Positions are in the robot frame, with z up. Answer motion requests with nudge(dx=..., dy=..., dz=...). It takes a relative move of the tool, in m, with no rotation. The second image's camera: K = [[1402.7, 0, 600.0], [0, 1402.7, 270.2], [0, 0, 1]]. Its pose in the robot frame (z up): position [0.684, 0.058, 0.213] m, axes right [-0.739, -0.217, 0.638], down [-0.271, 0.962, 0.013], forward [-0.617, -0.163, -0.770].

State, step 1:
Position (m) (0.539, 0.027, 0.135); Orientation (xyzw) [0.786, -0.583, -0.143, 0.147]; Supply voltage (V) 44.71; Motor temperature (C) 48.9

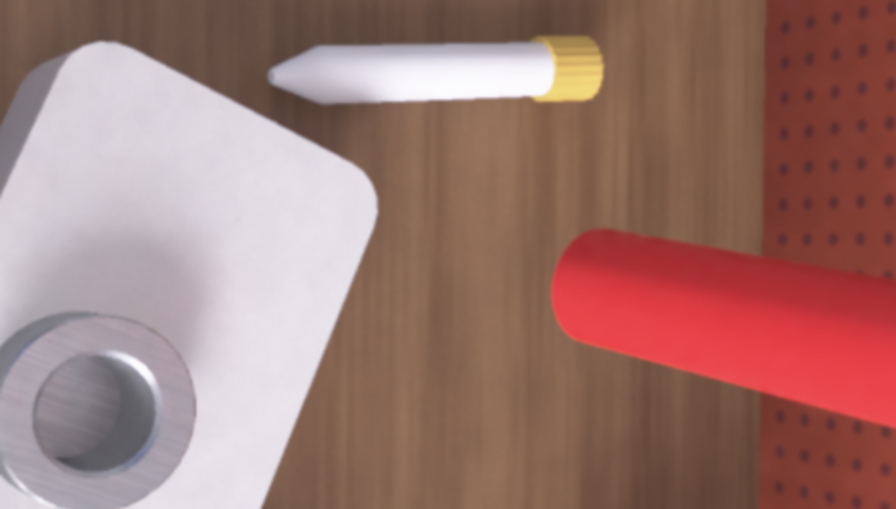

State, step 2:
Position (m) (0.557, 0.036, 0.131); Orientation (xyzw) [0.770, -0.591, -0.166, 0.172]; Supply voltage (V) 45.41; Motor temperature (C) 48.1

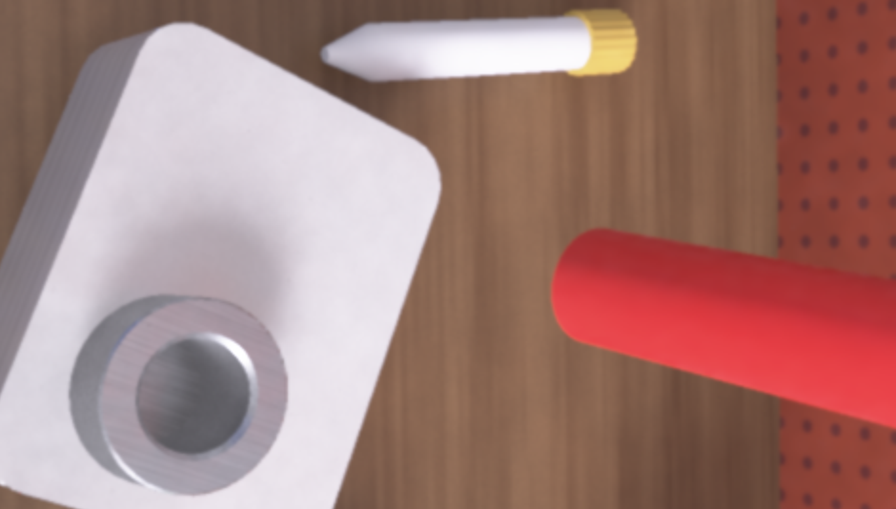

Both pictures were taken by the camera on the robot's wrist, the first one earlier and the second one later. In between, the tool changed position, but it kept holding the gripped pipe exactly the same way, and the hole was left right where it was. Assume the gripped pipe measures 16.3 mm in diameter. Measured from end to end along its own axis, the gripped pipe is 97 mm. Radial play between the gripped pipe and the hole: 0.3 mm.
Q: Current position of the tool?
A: (0.557, 0.036, 0.131)
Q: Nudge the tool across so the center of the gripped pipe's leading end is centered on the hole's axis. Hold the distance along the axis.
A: nudge(dx=0.034, dy=0.027, dz=0.000)
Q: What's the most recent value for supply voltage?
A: 45.41 V
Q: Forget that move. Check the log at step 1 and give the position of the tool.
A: (0.539, 0.027, 0.135)
